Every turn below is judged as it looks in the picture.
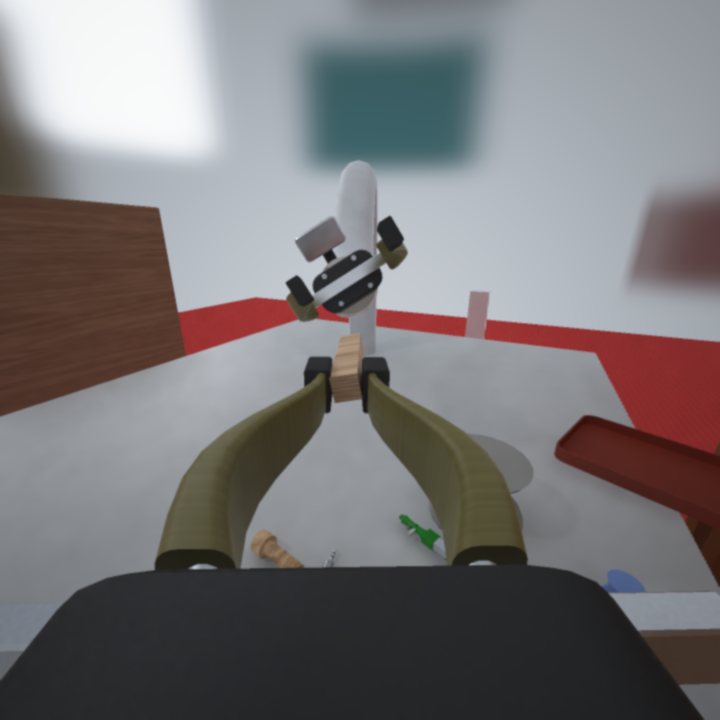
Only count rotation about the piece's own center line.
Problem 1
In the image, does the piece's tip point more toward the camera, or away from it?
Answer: Away
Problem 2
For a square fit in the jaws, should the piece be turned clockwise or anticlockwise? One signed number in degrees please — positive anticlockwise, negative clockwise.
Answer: -11
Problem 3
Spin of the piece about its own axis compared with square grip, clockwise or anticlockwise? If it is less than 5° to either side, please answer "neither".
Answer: Anticlockwise
